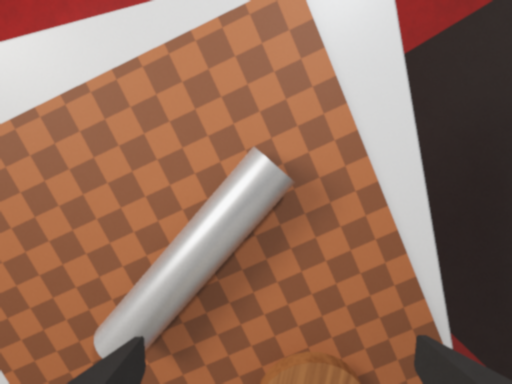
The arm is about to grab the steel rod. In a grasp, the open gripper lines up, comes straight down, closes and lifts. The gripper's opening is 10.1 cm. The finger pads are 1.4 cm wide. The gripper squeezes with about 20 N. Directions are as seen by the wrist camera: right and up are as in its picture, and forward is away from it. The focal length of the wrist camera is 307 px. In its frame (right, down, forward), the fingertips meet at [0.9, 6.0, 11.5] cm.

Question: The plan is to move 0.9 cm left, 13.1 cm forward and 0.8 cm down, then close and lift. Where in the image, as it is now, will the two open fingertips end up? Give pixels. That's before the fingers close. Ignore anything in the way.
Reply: [192, 276] and [318, 276]

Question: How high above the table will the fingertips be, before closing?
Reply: 1.6 cm

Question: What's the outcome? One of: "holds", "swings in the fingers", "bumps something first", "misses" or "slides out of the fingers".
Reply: bumps something first
